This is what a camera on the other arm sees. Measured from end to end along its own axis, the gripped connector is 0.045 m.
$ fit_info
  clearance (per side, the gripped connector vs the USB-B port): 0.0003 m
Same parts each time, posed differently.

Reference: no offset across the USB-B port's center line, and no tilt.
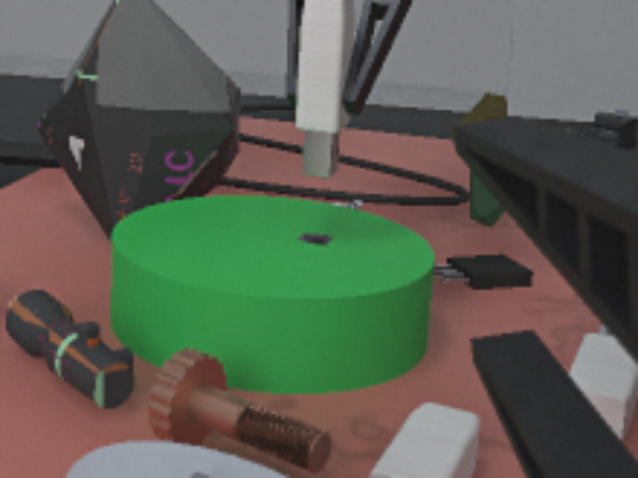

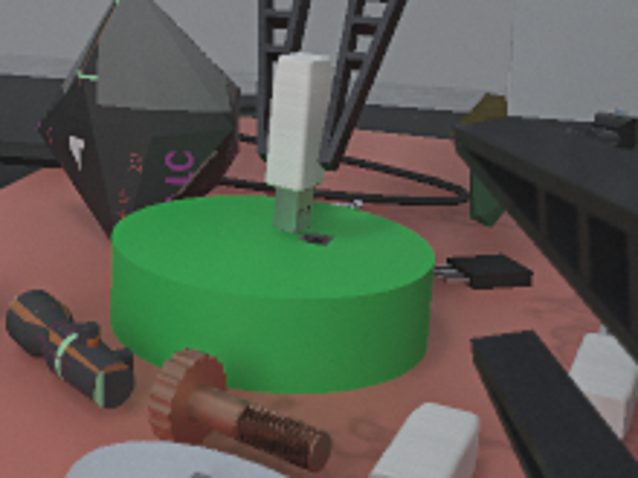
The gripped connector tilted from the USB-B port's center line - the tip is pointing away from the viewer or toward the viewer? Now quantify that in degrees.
away, 0.2°

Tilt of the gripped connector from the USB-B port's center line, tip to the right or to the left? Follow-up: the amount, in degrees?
left, 1.6°

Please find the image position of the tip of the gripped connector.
(290, 228)

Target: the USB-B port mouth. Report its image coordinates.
(315, 238)

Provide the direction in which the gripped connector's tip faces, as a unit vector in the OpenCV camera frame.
[-0.05, 0.98, 0.20]
